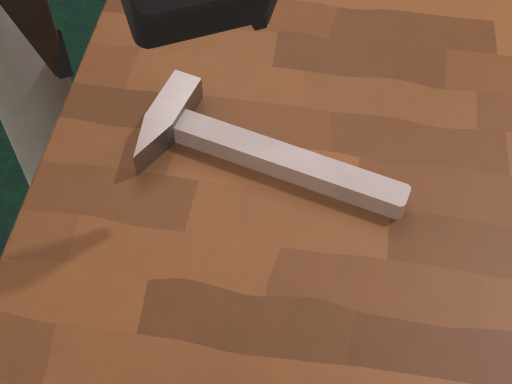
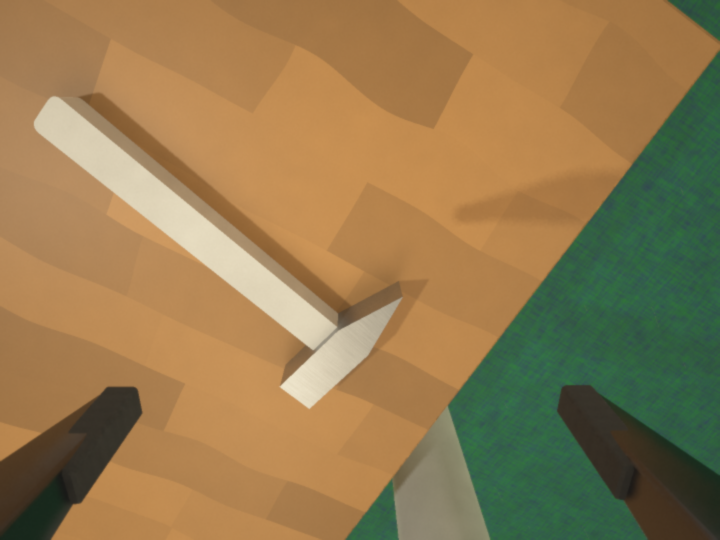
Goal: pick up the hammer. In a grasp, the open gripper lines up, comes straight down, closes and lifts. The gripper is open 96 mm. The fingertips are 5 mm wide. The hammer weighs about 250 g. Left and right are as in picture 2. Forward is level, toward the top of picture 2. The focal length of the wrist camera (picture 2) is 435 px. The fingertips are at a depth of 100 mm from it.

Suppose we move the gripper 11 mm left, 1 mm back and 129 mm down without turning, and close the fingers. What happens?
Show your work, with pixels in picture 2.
Open fingertips: (235, 241) and (425, 241)
Their height above the table: 6 mm
Way in: a finger hits the hammer at (216, 239).
Answer: A finger hits the hammer on the way in.
